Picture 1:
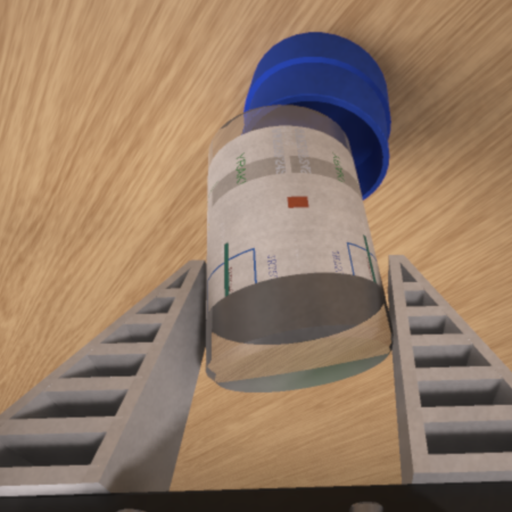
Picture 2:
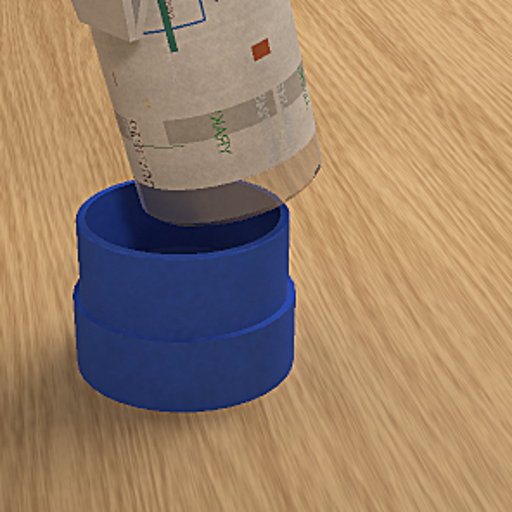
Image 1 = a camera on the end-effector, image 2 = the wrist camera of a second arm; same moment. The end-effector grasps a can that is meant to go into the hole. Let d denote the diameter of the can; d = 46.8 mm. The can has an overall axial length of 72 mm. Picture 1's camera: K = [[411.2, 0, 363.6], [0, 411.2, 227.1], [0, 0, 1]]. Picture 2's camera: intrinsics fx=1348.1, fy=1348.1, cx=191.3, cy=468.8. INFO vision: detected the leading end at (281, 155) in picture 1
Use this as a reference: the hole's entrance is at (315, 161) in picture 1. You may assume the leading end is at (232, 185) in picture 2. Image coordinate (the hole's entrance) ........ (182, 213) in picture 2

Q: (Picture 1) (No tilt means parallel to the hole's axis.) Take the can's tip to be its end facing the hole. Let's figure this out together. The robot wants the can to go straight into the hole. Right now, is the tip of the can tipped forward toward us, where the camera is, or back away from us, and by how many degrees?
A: Forward toward us, 7 degrees.
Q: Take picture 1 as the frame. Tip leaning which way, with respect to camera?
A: Toward the camera.
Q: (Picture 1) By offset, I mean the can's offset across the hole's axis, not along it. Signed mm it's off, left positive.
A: 11.9 mm
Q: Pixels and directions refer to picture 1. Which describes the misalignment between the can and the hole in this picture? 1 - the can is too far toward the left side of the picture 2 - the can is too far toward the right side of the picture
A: 1
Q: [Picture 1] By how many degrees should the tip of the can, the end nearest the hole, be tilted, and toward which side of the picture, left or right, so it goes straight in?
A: 11° to the right
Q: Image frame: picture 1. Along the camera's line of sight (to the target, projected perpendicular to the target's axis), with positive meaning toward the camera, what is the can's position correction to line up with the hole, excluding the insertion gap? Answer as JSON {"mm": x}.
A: {"mm": -5.2}
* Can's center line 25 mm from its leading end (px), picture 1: (288, 215)
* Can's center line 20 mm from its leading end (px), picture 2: (213, 110)
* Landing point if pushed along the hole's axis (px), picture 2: (232, 207)
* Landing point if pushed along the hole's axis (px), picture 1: (283, 145)
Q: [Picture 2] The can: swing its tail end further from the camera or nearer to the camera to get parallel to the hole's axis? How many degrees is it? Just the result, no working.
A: Further, 2°
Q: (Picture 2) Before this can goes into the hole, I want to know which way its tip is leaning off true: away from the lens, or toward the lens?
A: Away from the lens
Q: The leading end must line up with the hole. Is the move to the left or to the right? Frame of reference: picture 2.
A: Left
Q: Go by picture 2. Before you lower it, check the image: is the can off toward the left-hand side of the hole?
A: No
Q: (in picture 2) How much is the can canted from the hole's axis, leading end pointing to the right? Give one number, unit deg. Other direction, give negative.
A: 13
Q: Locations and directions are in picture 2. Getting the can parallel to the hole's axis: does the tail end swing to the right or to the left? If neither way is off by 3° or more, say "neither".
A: Right
